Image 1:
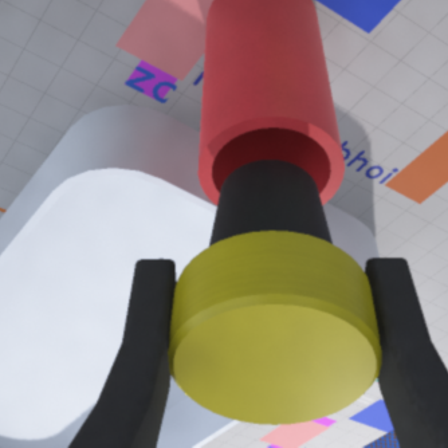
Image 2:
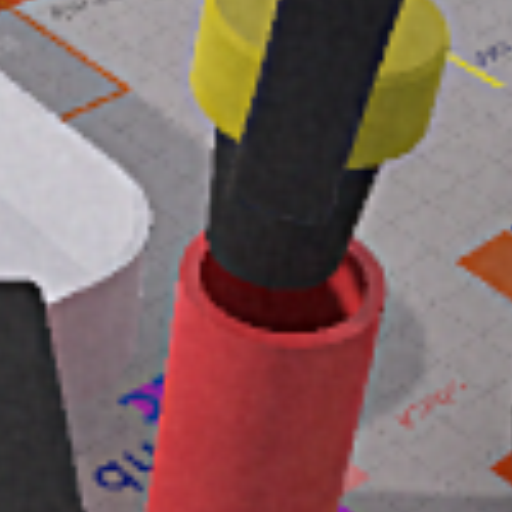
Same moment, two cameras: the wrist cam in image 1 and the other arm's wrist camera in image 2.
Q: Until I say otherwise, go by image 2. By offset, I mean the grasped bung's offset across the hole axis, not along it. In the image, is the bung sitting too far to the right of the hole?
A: No
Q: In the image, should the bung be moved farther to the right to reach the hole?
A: Yes
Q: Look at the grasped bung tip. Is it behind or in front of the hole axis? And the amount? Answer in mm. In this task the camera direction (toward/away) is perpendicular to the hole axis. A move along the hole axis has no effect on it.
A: Behind, 0.7 mm
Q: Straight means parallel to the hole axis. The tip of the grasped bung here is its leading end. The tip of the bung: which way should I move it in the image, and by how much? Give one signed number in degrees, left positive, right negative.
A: -4°
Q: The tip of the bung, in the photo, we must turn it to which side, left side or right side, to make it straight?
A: right
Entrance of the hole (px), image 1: (271, 172)
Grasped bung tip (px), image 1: (269, 197)
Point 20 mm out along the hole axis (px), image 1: (276, 251)
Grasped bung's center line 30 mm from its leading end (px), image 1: (272, 324)
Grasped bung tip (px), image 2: (274, 244)
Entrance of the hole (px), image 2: (283, 277)
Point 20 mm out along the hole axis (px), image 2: (302, 161)
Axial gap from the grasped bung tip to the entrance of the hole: 4.9 mm
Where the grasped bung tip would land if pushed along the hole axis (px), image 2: (270, 272)
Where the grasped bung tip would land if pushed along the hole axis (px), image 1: (268, 180)
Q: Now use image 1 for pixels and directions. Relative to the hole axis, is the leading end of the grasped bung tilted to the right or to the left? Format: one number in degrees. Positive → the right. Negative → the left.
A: 1
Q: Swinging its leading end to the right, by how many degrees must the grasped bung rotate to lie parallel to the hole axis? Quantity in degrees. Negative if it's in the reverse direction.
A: -1
